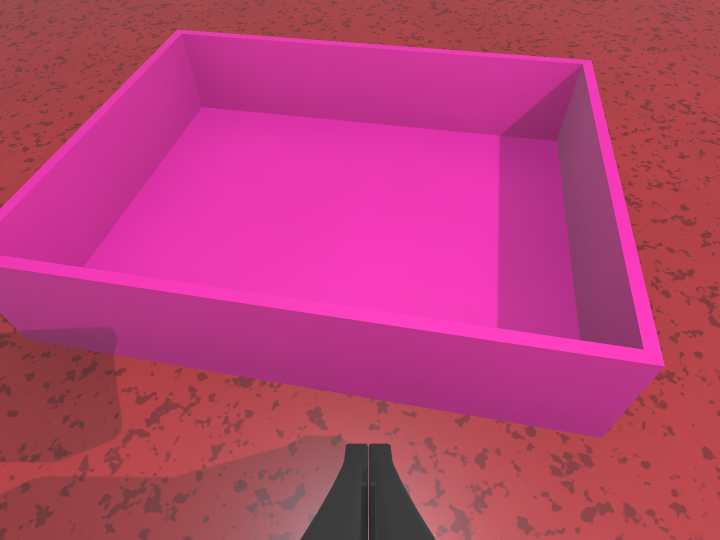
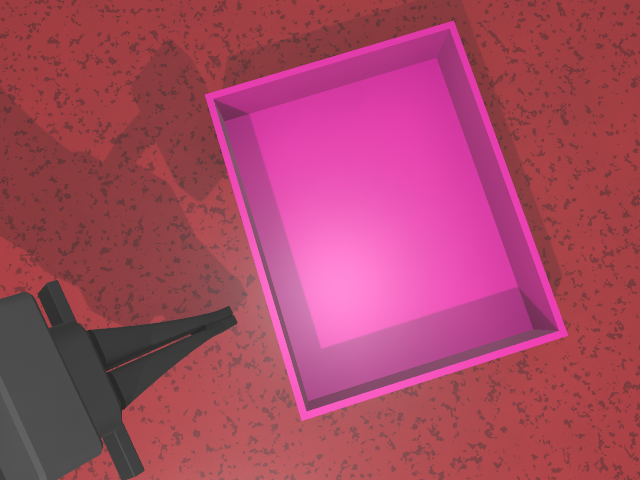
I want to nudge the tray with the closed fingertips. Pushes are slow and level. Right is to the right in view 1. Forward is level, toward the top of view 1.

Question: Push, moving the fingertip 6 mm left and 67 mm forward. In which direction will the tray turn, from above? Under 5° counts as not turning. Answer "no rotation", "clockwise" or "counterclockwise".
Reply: no rotation
